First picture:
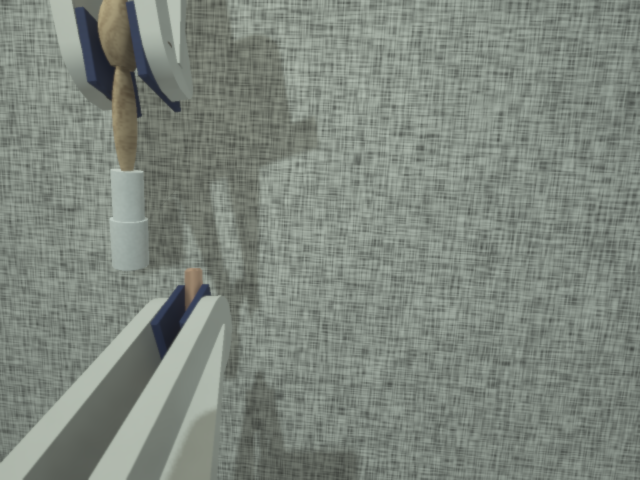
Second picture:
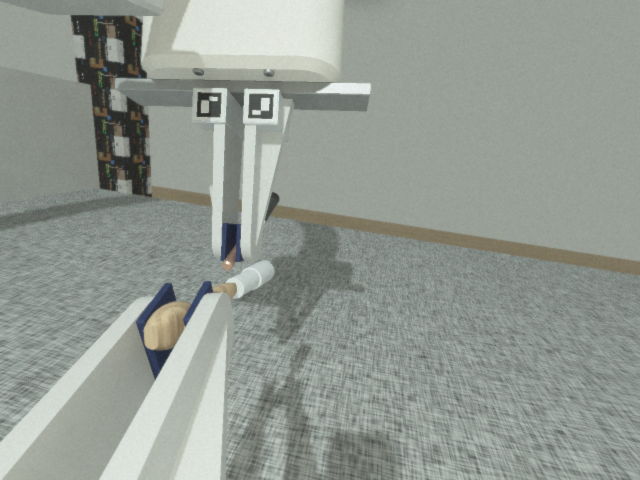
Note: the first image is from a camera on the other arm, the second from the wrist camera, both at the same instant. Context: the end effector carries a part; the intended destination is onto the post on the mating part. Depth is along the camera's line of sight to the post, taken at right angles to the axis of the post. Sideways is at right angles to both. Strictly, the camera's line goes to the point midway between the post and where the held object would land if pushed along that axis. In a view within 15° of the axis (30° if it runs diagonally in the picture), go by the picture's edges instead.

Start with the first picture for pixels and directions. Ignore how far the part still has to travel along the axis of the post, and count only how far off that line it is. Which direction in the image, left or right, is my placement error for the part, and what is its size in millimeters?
Left, 17 mm

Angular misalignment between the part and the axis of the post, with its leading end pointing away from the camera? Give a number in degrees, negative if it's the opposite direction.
20

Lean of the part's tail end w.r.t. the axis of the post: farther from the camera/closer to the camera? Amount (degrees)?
closer, 20°

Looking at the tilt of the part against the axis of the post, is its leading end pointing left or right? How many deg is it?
0°
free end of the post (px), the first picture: (193, 268)
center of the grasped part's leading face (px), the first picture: (131, 265)
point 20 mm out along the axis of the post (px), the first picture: (192, 205)
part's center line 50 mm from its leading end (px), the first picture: (124, 93)
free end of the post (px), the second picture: (226, 266)
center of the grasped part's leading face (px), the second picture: (264, 270)
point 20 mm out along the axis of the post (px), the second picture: (209, 291)
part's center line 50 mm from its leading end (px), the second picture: (202, 306)
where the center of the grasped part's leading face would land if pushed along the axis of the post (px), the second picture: (265, 268)
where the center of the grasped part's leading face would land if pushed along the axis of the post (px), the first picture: (131, 270)

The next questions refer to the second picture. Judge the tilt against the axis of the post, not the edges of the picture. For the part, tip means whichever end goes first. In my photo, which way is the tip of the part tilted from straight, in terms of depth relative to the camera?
Away from the camera

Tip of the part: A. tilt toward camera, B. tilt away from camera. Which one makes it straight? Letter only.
A
